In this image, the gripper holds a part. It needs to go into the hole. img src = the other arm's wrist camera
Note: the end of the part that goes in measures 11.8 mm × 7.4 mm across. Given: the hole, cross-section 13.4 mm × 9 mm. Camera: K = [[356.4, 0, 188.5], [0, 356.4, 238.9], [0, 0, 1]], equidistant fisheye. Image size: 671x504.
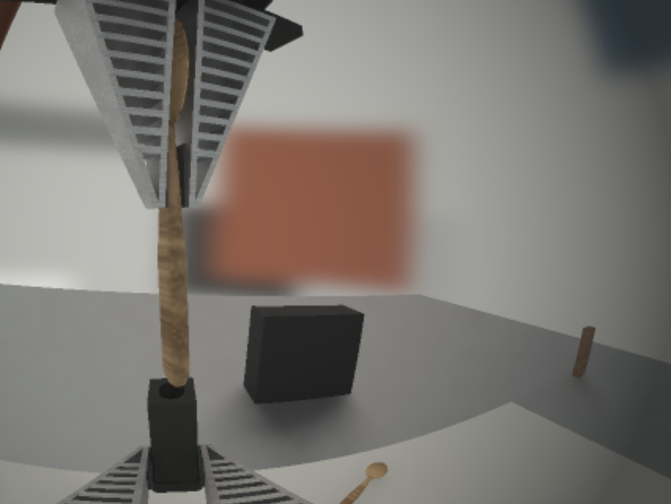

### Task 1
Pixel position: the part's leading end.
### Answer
(176, 382)
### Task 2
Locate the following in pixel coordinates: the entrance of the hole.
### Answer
(171, 390)
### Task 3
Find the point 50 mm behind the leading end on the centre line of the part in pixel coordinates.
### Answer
(171, 238)
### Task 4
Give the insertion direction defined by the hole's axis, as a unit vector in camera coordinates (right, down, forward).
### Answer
[0.03, 1.00, 0.06]
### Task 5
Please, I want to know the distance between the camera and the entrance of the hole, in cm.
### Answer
13.4 cm
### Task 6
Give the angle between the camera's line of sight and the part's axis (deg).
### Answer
64°
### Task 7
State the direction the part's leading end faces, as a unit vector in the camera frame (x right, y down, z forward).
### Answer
[0.03, 1.00, 0.06]
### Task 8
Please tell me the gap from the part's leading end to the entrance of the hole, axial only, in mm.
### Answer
5.5 mm
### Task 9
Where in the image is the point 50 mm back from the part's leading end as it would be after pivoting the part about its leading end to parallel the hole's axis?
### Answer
(171, 238)
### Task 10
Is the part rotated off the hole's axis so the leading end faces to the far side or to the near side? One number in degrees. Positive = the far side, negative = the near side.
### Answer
0
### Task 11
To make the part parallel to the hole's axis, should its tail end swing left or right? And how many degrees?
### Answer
0°
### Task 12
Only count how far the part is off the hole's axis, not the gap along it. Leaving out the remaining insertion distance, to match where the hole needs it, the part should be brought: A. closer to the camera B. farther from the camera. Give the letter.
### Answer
B
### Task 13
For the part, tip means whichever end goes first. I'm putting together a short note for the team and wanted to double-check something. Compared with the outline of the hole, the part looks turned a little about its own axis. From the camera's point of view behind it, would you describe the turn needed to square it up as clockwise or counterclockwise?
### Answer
Clockwise
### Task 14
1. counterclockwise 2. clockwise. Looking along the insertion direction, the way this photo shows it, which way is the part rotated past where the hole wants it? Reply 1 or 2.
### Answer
1
